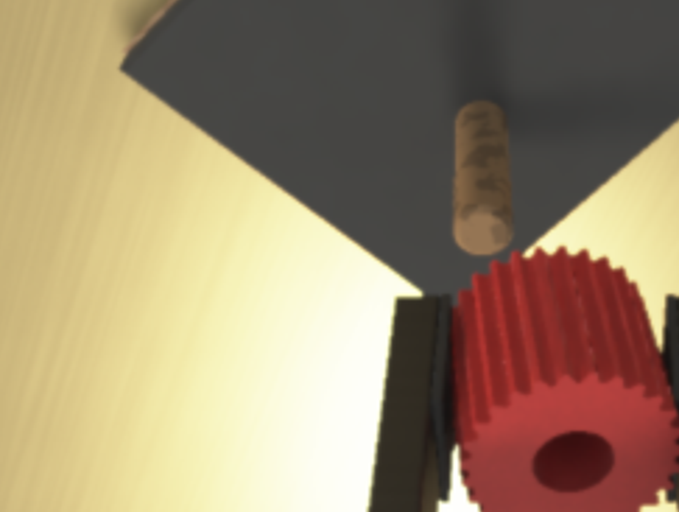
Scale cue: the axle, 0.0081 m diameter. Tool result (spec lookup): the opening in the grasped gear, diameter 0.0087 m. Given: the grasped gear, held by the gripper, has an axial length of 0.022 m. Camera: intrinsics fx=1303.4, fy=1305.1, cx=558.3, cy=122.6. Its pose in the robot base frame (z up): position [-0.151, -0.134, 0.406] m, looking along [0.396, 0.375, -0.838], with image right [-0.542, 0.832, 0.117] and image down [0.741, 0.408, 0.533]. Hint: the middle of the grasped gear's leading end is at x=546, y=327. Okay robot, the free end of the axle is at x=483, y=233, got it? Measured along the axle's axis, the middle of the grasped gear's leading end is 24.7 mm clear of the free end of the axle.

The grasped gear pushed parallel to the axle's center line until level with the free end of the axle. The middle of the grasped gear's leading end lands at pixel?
x=537, y=212
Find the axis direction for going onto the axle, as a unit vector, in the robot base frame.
[0.02, 0.08, -1.00]
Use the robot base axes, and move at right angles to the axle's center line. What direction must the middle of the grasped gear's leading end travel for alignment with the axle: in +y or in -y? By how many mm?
-y, 4.5 mm
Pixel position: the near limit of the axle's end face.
x=482, y=213
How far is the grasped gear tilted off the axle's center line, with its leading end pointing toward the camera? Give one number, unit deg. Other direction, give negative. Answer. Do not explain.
2
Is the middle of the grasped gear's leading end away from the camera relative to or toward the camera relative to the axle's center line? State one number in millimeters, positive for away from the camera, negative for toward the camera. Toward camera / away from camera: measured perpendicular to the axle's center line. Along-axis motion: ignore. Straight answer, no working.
-2.9
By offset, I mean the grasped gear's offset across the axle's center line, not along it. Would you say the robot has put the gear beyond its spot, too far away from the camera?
No
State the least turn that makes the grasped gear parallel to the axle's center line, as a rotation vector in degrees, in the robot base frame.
[4, 1, 0]
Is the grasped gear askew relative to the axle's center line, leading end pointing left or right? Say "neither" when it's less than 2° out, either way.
left
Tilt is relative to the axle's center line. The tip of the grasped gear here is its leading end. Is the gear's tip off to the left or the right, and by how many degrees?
The left, 4°
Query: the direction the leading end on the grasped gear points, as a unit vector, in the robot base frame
[0.04, 0.00, -1.00]
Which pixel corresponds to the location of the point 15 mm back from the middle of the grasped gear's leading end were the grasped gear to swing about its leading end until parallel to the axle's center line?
x=554, y=413
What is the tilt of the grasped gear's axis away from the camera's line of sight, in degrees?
40°
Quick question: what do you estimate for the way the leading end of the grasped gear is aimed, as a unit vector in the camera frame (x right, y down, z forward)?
[-0.13, -0.51, 0.85]
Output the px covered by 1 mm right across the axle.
7.4
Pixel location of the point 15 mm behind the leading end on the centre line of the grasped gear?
x=564, y=415
